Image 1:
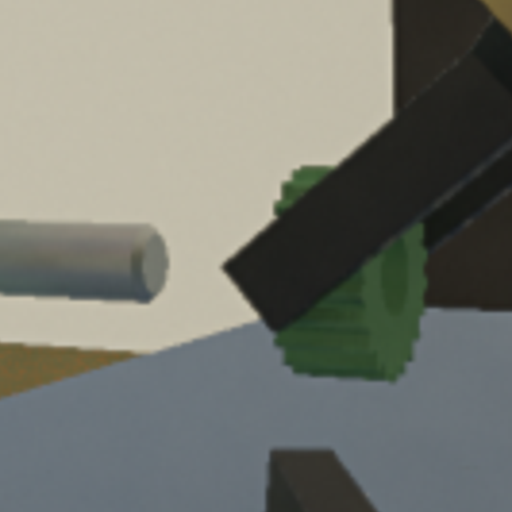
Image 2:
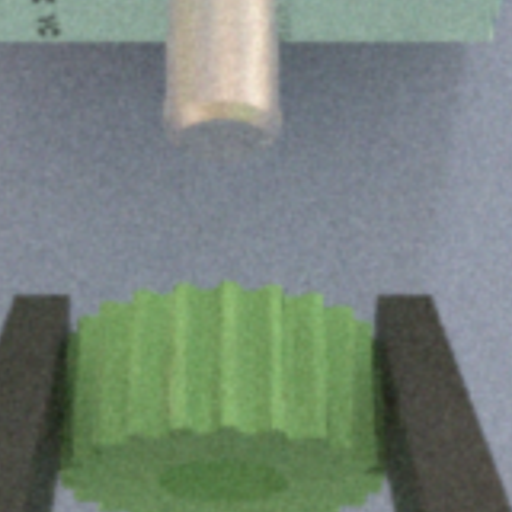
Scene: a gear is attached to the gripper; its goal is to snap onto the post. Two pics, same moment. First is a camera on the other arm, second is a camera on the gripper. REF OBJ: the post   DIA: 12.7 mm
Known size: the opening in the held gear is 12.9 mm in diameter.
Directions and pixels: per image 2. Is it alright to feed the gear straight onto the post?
Yes. It's lined up and straight, so push it straight on.
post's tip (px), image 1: (156, 264)
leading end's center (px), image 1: (302, 270)
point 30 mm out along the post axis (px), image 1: (344, 272)
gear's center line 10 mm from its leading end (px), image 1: (369, 273)
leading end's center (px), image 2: (223, 346)
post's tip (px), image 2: (222, 140)
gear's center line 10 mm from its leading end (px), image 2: (222, 443)
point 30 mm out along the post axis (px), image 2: (222, 406)
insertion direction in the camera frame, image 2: [0.00, -0.82, 0.57]
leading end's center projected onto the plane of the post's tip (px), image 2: (223, 141)
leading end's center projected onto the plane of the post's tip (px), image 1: (156, 264)
